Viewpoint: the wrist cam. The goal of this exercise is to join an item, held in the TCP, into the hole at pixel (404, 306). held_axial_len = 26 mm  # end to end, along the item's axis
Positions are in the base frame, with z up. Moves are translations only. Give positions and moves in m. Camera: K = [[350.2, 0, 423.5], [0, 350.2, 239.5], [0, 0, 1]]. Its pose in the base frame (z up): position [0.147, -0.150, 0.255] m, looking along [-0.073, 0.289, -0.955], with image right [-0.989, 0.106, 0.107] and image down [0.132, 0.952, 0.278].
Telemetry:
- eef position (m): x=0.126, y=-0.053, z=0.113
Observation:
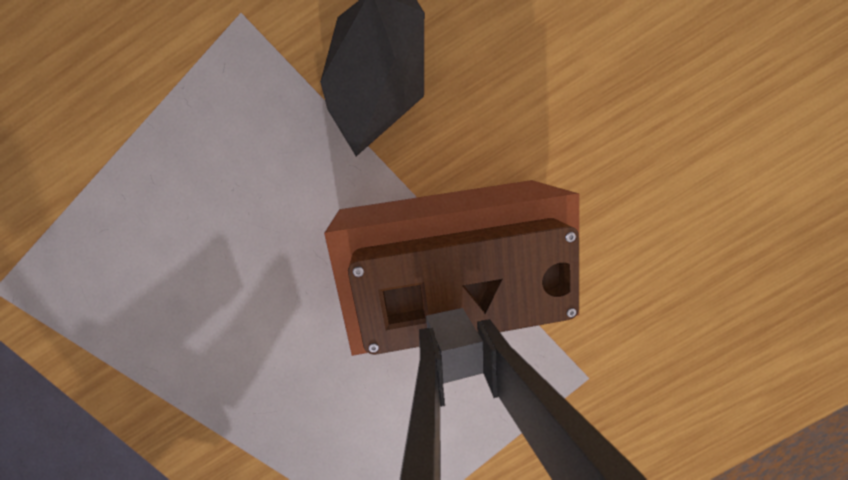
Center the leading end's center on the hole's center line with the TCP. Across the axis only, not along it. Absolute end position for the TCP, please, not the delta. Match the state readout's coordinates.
x=0.145, y=-0.063, z=0.113
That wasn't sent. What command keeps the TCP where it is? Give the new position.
x=0.126, y=-0.053, z=0.113
